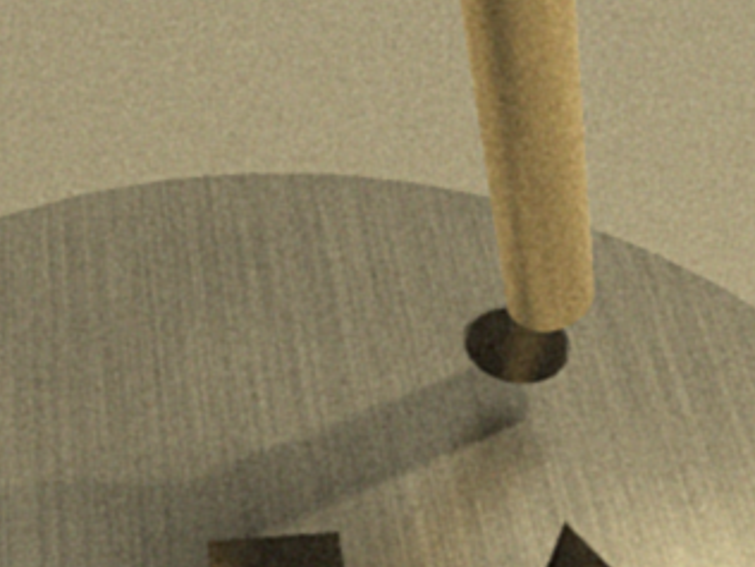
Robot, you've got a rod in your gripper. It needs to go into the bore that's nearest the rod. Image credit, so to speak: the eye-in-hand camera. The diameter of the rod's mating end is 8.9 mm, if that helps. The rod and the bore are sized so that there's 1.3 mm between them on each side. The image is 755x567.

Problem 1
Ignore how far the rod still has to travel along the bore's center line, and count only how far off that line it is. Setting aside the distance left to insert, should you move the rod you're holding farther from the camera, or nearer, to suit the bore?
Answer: Farther
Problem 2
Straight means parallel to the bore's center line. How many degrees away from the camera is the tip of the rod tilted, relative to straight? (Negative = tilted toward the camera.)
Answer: 9°
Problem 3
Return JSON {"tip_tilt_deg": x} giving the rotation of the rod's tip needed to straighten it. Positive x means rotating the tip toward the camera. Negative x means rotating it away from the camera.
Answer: {"tip_tilt_deg": 9}
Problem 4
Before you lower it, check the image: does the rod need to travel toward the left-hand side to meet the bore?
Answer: Yes
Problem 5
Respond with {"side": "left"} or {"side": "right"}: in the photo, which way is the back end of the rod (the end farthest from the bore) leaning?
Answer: {"side": "left"}
